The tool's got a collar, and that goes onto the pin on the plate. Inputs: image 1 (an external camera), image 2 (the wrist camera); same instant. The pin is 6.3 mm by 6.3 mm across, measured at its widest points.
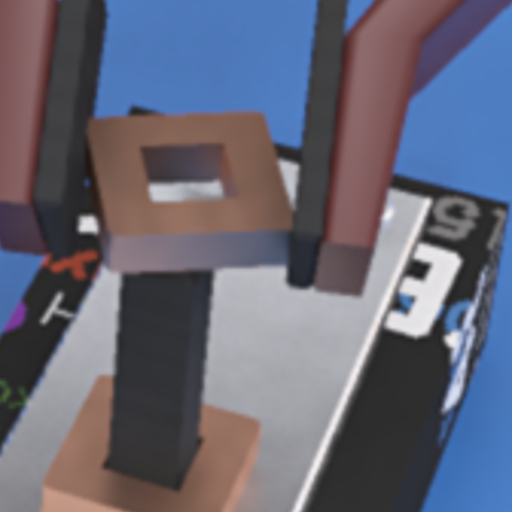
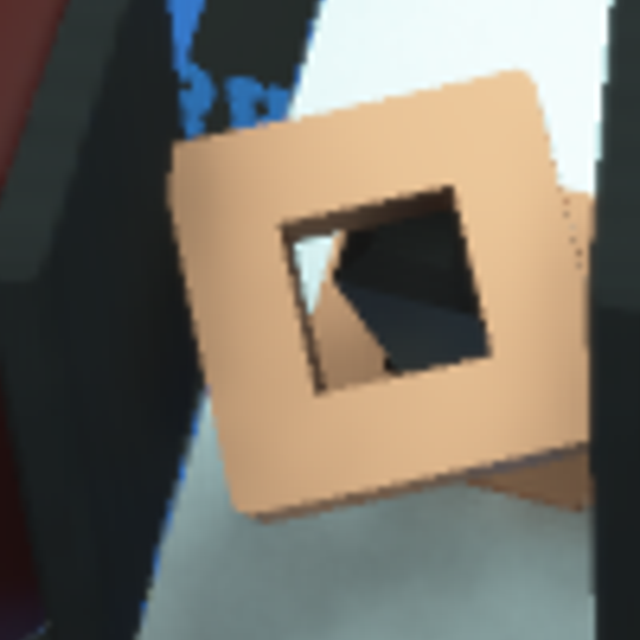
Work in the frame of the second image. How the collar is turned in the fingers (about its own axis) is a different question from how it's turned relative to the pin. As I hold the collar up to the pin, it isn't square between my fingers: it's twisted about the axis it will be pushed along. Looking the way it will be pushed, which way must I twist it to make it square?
Clockwise
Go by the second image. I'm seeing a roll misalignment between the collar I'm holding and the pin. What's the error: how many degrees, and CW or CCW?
28° CCW
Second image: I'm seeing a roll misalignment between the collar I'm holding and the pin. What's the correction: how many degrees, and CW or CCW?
28° CW
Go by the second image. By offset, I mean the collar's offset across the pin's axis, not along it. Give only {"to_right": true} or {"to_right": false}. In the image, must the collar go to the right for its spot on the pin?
{"to_right": true}
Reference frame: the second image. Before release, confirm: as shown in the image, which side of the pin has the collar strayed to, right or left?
Left
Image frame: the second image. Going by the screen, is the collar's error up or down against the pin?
The error is down on the screen.
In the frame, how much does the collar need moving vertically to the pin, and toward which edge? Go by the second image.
4 mm, toward the top edge
